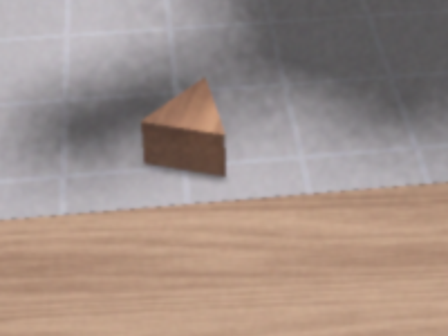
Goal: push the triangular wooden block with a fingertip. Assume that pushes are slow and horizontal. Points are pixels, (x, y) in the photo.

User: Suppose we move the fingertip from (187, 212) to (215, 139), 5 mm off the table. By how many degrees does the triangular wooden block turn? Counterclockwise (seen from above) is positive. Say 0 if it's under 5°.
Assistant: 59
